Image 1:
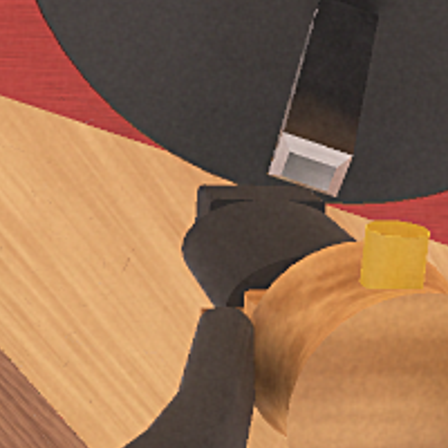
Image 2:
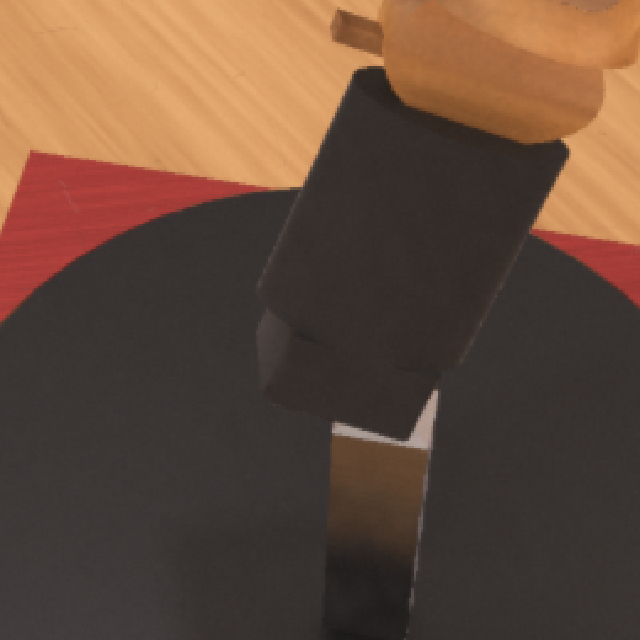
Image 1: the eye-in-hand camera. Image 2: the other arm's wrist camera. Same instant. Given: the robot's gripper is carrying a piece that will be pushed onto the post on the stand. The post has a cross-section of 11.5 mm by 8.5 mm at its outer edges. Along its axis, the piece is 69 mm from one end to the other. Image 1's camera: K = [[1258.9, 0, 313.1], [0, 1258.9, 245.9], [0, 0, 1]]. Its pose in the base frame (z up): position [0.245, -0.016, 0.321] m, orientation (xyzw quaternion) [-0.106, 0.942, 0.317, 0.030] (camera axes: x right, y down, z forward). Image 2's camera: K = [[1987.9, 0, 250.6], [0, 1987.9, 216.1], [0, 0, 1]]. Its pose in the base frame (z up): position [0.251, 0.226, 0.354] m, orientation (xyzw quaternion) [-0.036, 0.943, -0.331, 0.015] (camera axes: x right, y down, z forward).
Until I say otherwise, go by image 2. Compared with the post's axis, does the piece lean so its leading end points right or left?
Left

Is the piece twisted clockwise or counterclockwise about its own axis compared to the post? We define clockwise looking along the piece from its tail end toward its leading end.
Counterclockwise

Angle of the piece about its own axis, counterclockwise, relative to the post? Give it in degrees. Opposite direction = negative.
10

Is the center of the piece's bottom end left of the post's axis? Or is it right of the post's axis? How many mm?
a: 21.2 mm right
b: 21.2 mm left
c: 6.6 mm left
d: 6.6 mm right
c

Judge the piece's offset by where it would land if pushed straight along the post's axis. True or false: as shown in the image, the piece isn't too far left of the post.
False

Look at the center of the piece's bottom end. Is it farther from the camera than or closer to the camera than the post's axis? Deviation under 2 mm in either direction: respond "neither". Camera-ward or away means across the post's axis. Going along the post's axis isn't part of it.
Closer

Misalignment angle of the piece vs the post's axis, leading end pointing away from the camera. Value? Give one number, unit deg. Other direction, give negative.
-24

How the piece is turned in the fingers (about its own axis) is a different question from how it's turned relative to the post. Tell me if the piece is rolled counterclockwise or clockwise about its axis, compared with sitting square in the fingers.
Clockwise
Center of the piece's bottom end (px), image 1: (250, 231)
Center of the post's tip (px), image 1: (308, 171)
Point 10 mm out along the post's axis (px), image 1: (300, 207)
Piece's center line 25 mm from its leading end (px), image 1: (295, 281)
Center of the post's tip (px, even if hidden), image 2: (386, 403)
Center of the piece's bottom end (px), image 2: (330, 386)
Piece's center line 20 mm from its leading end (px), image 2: (400, 242)
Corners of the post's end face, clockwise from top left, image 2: (357, 381), (422, 392), (416, 425), (350, 414)
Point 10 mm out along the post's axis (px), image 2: (390, 355)
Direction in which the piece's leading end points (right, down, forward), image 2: [-0.36, 0.82, 0.45]
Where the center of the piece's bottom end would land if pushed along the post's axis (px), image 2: (328, 439)
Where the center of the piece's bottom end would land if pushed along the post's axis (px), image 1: (261, 190)

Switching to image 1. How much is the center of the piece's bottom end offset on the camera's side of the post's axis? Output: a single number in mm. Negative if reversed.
-5.8

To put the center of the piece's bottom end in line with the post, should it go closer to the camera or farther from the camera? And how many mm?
5.8 mm closer

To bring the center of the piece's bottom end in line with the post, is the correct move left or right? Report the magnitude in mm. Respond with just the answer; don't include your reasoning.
6.4 mm right

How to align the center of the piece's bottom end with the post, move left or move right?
Right

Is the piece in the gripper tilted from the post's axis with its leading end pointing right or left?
Left

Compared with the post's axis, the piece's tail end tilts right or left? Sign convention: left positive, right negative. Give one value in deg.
-19
